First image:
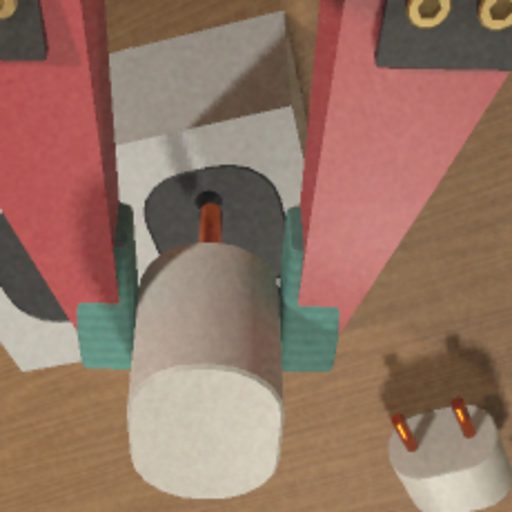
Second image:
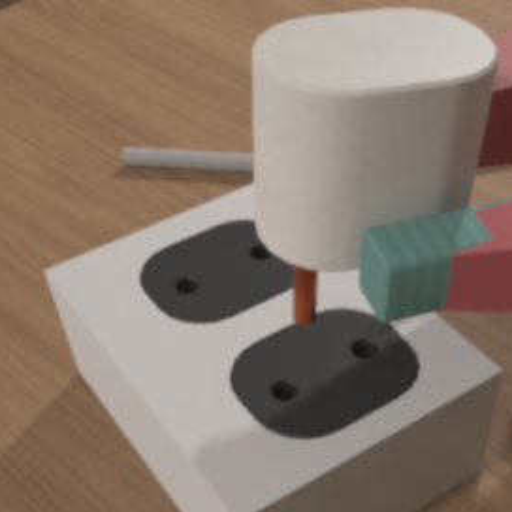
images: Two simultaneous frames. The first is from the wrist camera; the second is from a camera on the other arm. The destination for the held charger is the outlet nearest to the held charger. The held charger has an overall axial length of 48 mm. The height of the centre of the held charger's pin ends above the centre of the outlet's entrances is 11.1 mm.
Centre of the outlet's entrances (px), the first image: (220, 234)
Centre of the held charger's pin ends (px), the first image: (210, 250)
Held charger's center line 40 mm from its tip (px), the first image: (206, 403)
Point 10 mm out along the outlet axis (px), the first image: (220, 268)
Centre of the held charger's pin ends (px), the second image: (352, 310)
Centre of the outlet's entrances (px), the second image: (324, 368)
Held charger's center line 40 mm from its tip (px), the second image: (371, 100)
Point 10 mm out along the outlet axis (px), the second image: (324, 330)
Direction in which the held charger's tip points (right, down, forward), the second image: [-0.04, 0.66, 0.75]
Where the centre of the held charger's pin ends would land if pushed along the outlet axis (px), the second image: (351, 353)
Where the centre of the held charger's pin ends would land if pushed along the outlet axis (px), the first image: (210, 211)

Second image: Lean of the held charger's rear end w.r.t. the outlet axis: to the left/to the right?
Right

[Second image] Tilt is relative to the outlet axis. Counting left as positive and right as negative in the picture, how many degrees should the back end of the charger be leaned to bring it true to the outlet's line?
4°

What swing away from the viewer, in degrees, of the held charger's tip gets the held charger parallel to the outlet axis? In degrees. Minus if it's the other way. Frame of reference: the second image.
3

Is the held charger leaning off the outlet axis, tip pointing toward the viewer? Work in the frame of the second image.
Yes

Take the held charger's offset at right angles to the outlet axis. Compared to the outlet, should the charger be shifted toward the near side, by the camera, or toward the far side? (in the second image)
Toward the near side, 4 mm.

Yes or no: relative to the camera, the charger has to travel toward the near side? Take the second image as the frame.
Yes

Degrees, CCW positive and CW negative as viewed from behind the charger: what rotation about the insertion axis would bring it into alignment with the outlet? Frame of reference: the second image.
16°
